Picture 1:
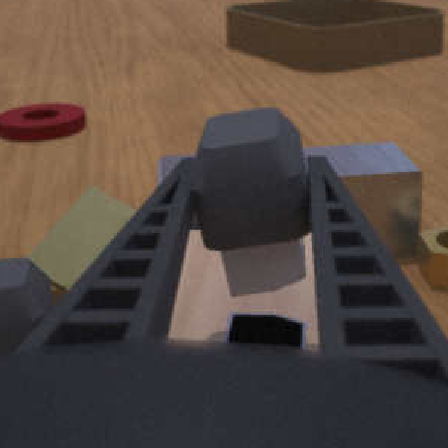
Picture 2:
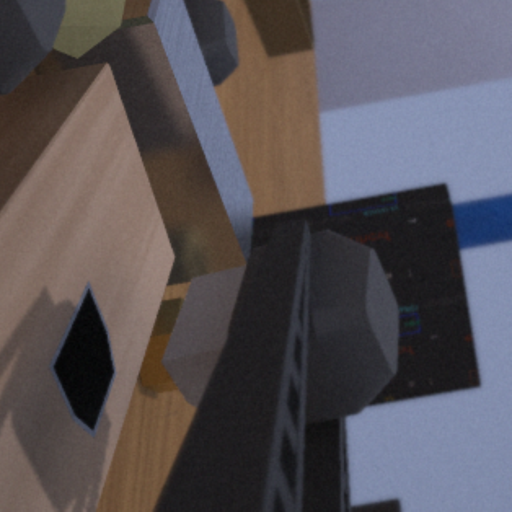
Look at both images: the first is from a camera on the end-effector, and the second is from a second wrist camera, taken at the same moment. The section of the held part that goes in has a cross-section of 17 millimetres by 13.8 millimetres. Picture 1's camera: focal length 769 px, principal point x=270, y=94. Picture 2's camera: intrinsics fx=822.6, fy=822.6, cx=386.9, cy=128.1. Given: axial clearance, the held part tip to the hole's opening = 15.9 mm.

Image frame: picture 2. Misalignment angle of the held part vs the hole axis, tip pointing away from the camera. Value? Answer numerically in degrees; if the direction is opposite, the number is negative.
10.7
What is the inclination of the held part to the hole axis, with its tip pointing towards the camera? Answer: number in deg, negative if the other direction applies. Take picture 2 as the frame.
-10.7
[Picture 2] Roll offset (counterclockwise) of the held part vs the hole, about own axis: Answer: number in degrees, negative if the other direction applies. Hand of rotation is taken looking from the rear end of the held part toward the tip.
3.8
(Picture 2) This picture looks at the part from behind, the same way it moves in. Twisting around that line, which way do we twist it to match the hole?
Clockwise.
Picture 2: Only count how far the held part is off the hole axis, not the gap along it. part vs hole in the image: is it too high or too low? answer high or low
low
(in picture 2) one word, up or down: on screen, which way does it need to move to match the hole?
up
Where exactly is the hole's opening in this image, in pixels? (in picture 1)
x=264, y=340
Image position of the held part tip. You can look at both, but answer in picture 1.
x=269, y=265
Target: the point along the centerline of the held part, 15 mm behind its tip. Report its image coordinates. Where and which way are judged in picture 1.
x=255, y=196
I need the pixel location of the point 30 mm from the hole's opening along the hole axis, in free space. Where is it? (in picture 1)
x=261, y=195
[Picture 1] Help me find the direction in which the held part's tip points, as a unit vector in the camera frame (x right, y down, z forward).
[0.17, 0.92, 0.36]
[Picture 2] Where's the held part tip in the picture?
x=196, y=351
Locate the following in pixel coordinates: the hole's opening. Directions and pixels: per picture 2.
x=88, y=363
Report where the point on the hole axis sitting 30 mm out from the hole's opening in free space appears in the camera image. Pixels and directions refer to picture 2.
x=289, y=328
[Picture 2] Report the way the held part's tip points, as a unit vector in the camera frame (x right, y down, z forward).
[-0.95, 0.25, 0.19]
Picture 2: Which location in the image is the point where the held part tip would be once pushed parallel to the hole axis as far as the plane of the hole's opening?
x=91, y=369
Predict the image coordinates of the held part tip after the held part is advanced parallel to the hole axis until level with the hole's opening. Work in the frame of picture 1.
x=270, y=340
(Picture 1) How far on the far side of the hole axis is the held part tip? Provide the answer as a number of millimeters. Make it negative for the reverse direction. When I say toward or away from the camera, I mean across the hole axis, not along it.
0
